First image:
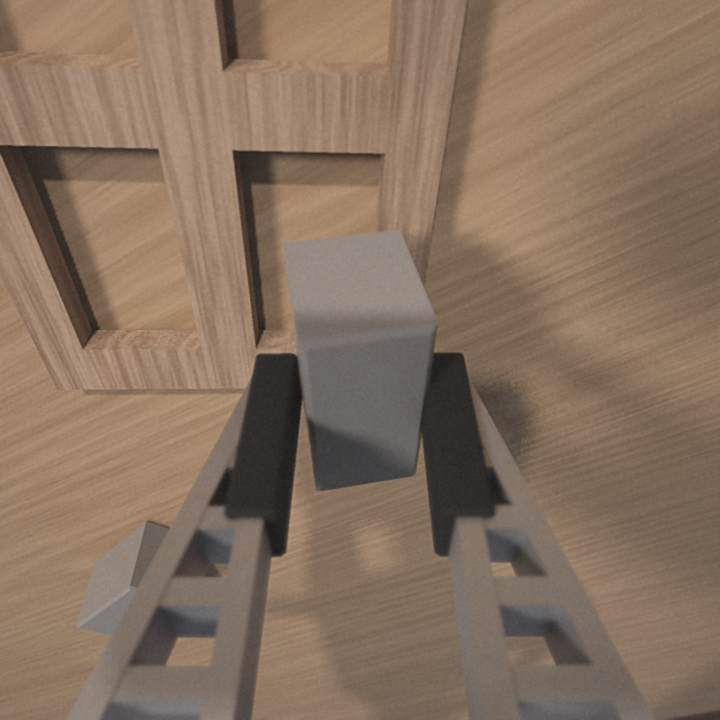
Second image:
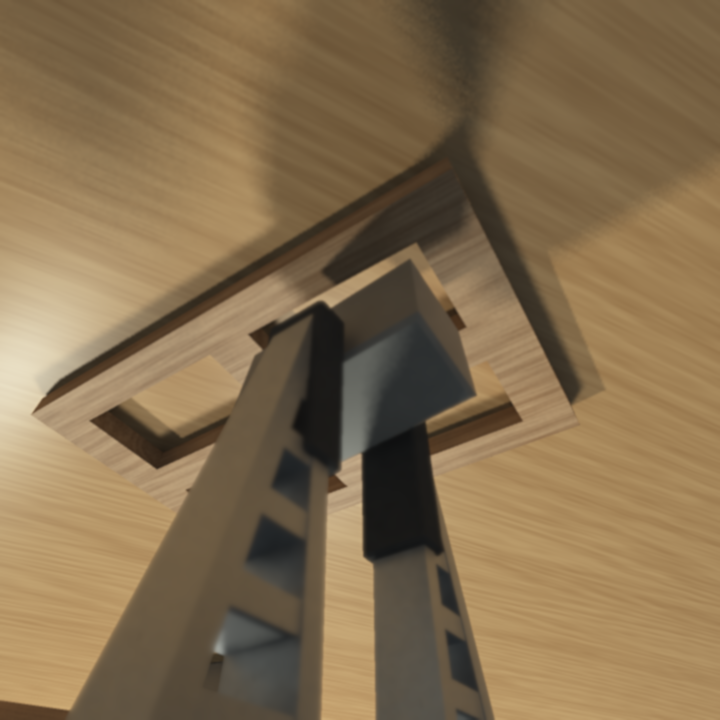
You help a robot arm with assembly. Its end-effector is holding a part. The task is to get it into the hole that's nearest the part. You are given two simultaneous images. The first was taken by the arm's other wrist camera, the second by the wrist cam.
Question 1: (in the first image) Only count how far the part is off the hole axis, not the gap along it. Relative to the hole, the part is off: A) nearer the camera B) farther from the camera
B
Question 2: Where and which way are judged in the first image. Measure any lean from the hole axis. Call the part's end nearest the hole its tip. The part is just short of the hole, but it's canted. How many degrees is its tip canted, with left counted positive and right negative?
+8°
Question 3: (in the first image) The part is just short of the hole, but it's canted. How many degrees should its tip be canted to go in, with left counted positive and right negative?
-8°
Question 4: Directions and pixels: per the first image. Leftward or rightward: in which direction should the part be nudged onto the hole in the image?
Leftward
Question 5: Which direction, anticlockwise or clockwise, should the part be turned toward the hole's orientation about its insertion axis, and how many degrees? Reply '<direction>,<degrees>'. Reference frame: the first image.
clockwise,3
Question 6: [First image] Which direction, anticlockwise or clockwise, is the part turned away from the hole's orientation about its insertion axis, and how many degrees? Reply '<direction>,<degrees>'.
anticlockwise,3
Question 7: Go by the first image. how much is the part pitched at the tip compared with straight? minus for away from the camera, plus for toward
+3°
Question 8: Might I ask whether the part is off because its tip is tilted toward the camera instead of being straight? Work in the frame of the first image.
Yes
